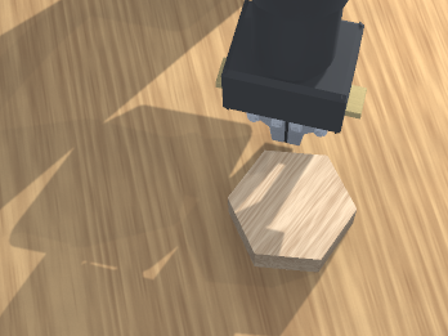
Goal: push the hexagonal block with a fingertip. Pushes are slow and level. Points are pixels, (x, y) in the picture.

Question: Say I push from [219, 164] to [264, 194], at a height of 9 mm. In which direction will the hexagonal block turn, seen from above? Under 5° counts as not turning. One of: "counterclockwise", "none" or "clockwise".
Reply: none
